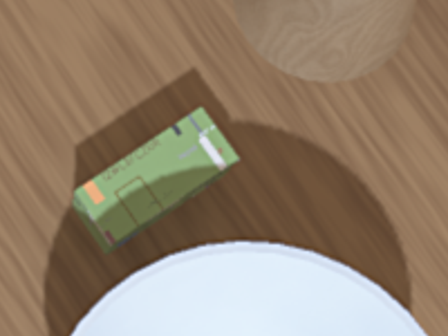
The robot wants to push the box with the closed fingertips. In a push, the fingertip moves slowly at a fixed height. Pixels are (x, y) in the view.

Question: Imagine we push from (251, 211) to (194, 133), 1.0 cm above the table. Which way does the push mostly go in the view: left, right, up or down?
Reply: up

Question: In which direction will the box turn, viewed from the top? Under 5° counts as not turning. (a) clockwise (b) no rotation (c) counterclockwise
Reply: c
